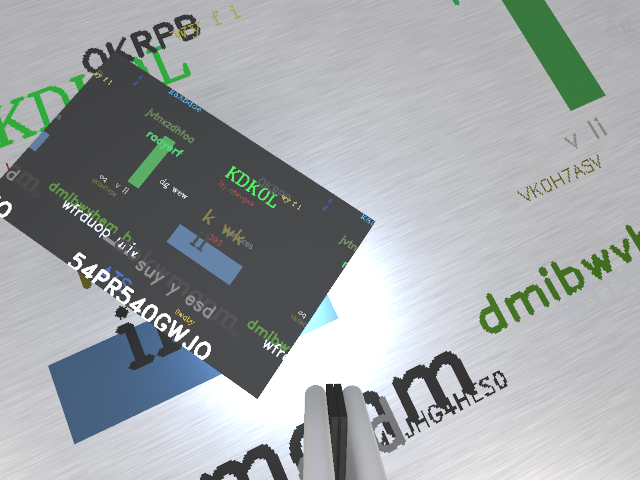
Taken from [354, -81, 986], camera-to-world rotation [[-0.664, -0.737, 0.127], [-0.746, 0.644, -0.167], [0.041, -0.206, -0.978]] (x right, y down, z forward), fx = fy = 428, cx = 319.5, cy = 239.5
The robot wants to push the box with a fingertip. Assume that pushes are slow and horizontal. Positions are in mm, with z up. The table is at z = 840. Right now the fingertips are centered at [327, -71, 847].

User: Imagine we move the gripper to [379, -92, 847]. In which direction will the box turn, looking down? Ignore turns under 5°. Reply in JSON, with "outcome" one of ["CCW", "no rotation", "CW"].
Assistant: {"outcome": "CCW"}

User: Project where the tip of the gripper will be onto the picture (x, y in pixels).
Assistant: [275, 250]

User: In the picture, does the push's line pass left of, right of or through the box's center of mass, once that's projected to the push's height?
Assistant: Right of it
